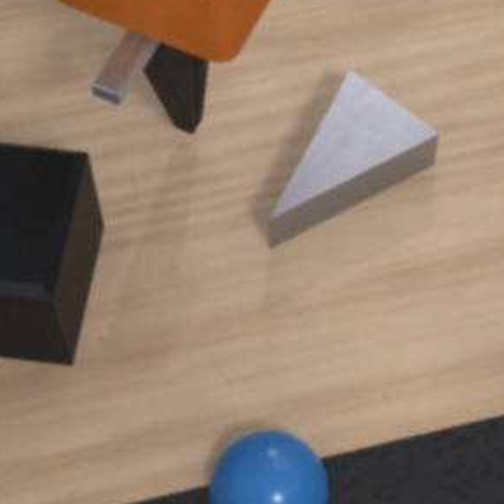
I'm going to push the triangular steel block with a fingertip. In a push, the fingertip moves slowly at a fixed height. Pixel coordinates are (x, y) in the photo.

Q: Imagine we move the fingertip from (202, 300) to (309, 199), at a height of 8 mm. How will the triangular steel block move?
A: It slides along with almost no turn.
